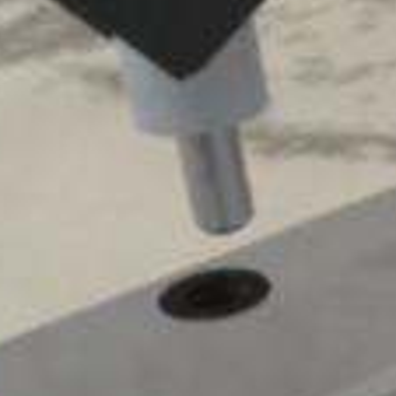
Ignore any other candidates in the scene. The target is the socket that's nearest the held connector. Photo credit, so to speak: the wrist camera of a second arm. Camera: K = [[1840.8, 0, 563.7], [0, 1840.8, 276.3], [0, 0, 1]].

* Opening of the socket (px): [214, 294]
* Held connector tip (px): [226, 226]
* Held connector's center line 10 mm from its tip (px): [204, 121]
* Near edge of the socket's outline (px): [217, 308]
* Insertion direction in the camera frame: [0.07, 0.89, 0.46]
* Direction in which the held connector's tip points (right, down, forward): [0.12, 0.90, 0.42]
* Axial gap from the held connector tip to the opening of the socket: 6.3 mm
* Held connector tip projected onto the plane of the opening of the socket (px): [236, 287]

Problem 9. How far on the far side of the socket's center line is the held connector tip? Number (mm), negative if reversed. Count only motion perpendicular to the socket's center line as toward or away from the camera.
+0.5

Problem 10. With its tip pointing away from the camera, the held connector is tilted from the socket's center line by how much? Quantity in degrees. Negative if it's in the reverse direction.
-2
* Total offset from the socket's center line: 2.1 mm
